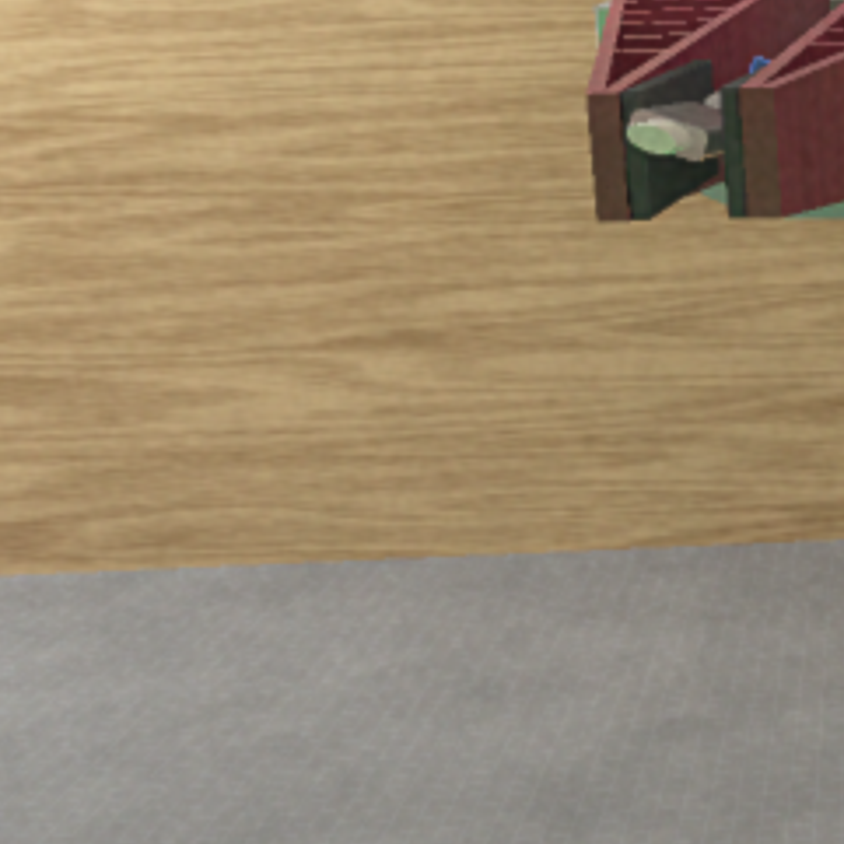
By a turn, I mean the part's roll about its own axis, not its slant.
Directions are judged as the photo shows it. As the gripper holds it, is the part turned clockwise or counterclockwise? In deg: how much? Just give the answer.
19° clockwise
